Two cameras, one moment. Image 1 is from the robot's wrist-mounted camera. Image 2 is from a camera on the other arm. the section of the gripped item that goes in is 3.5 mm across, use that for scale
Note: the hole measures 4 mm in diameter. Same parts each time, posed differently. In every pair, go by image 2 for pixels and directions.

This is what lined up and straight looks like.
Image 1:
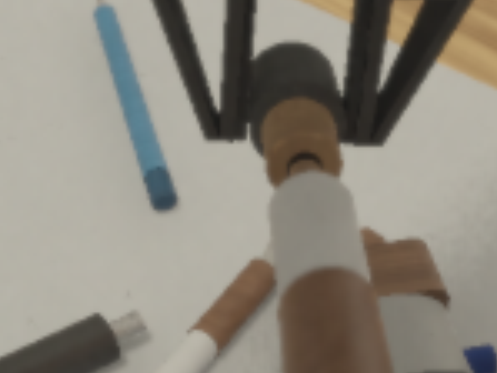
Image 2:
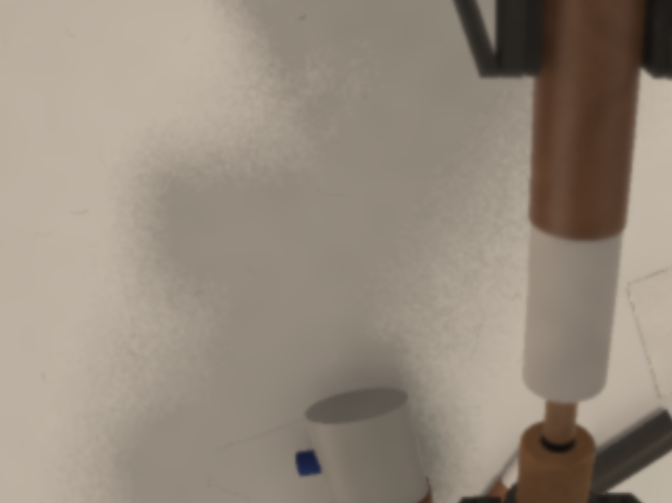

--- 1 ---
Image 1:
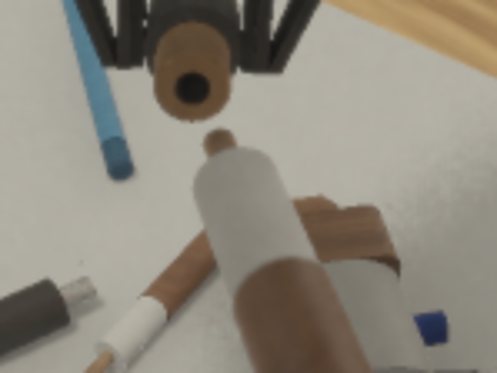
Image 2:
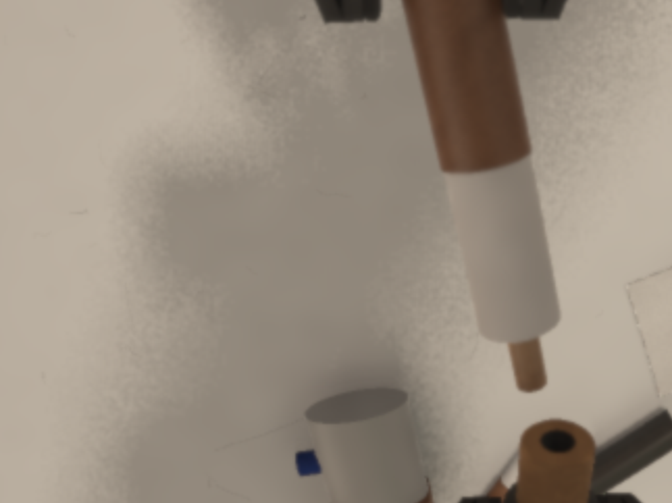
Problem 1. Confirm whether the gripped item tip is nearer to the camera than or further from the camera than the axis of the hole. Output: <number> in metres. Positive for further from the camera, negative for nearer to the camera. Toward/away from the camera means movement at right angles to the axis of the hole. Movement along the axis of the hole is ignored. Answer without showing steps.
0.0031
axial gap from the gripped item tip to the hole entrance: 0.0054 m

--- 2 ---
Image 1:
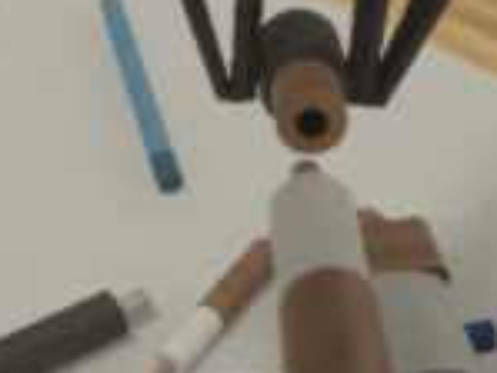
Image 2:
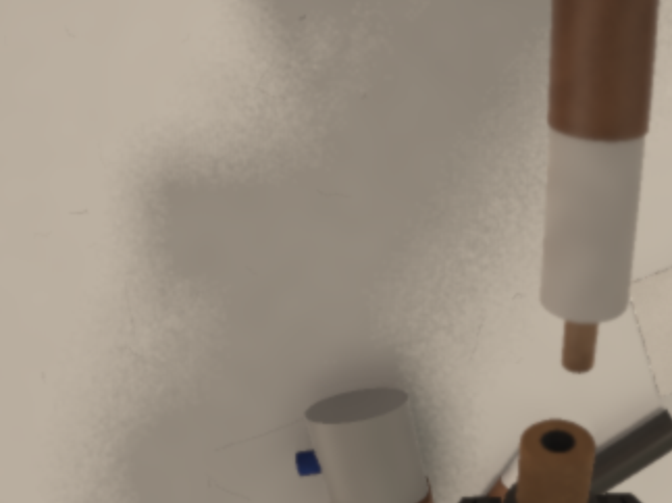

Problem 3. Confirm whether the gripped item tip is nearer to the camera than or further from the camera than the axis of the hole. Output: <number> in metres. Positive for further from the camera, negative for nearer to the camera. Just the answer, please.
0.0014
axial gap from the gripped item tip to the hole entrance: 0.0098 m

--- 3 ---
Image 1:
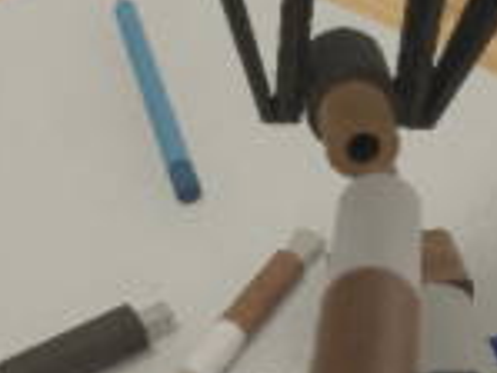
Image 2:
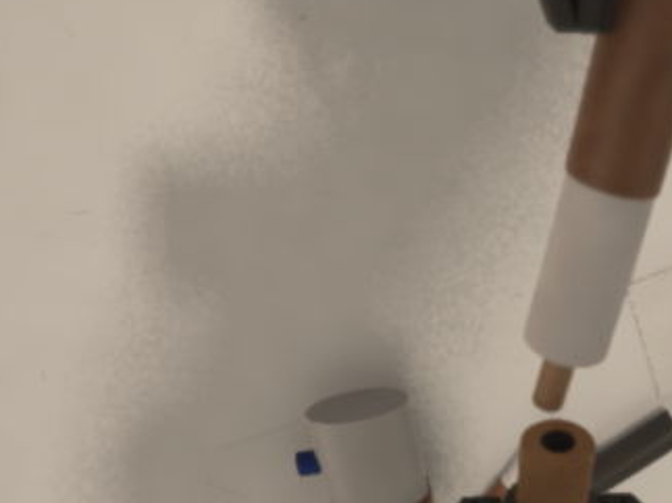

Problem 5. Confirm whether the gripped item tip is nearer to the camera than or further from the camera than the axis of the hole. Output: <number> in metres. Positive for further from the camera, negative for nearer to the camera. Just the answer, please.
0.0001
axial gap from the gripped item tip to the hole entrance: 0.0053 m
